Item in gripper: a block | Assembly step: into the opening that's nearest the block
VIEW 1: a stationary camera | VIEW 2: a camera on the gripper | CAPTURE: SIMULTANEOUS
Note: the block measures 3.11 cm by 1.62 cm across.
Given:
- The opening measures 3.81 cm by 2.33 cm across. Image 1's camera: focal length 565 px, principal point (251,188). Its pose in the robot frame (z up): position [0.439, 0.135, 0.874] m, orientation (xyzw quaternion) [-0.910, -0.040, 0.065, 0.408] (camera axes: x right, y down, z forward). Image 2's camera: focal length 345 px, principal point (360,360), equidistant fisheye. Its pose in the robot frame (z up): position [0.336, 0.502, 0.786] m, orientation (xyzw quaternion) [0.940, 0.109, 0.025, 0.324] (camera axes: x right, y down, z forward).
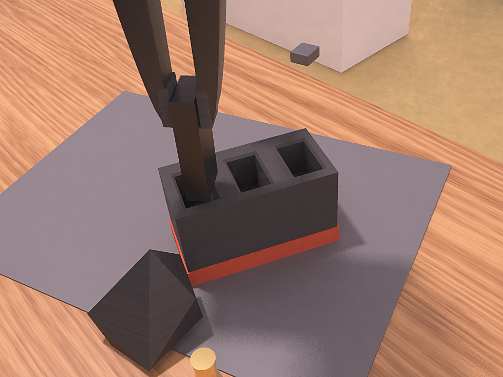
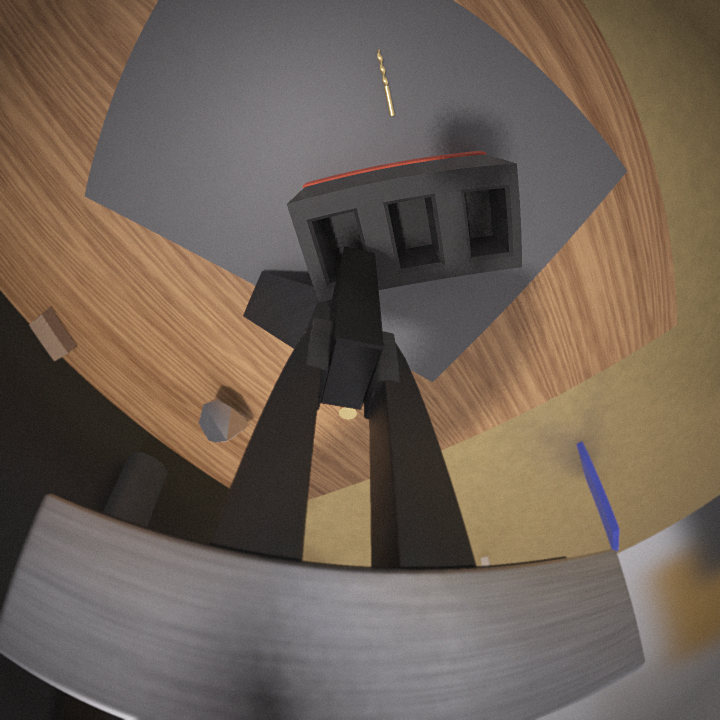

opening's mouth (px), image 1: (194,186)
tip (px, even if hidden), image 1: (202,186)
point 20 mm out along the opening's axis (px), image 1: (190,164)
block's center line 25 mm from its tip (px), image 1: (198,159)
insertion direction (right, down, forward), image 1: [0.08, 0.75, 0.66]
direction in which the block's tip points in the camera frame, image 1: [0.06, 0.73, 0.68]
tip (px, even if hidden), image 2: (352,275)
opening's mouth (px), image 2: (341,249)
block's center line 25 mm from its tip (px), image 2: (352,297)
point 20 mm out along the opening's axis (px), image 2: (338,263)
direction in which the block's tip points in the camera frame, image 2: [0.00, -0.64, 0.77]
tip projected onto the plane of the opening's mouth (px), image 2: (353,269)
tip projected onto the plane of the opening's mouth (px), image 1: (204,195)

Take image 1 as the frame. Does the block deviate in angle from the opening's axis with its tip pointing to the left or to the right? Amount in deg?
1° left

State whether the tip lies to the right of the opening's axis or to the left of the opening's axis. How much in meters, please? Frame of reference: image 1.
0.0055 m right

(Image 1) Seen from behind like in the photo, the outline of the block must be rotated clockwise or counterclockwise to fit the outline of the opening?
counterclockwise

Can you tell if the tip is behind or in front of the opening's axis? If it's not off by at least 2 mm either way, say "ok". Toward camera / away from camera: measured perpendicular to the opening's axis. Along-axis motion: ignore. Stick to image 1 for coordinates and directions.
in front

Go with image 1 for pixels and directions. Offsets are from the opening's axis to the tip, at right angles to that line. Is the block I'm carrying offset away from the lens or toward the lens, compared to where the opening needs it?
It's offset toward the lens.

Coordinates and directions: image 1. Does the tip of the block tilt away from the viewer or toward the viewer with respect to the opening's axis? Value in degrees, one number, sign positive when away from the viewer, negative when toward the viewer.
2

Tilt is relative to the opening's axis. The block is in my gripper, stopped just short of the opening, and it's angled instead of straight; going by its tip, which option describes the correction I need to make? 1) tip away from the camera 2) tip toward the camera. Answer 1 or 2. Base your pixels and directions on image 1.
2
